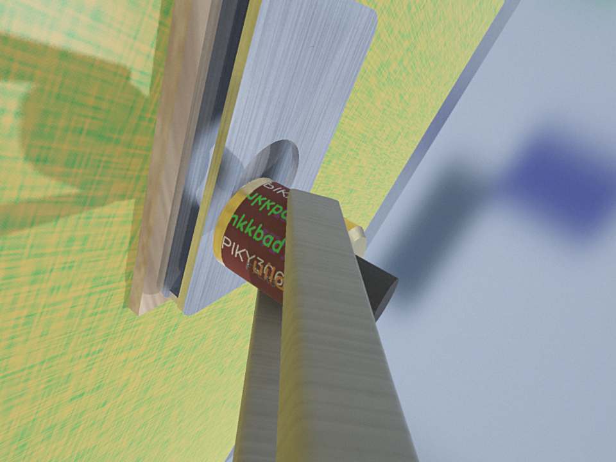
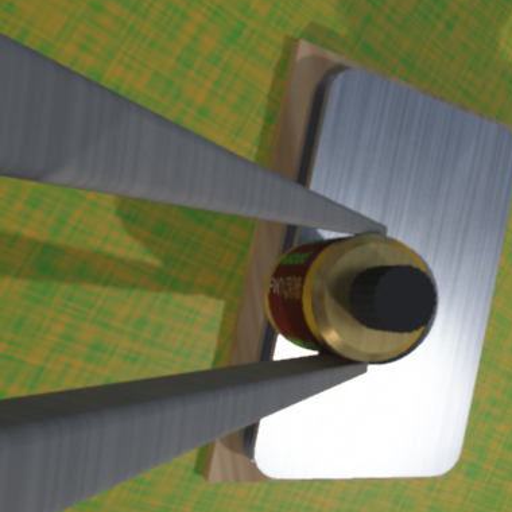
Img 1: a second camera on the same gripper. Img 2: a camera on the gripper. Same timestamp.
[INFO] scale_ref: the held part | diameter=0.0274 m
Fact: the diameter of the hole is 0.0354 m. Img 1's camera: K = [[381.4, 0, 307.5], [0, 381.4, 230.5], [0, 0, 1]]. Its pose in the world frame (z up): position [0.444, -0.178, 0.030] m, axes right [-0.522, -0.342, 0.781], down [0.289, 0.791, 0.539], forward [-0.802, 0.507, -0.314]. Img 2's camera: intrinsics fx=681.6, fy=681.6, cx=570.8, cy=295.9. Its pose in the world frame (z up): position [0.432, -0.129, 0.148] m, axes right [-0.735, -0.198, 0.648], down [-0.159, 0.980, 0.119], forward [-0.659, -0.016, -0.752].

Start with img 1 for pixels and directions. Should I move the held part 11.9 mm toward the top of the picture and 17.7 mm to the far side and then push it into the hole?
No. Tilt the held part's back end 5 degrees toward the bottom of the picture and 4 degrees to the far side, pivoting on its leading end. Then make that move, and push it straight in.
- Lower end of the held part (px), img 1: [243, 219]
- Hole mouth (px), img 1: [265, 187]
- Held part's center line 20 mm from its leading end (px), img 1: [299, 253]
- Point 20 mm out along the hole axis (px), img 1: [312, 219]
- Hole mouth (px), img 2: [382, 303]
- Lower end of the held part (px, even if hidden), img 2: [319, 296]
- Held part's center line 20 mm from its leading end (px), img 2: [353, 297]
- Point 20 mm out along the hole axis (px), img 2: [416, 313]
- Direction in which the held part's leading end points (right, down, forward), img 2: [-0.66, -0.01, 0.75]
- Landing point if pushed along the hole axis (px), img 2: [306, 291]
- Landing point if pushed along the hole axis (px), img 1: [220, 202]

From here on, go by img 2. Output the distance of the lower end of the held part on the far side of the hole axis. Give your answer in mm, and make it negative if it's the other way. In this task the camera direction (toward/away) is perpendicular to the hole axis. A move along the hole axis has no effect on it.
-21.1

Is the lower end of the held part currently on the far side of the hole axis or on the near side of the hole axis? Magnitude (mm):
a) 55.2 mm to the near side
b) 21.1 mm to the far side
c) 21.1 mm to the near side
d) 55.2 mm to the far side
c
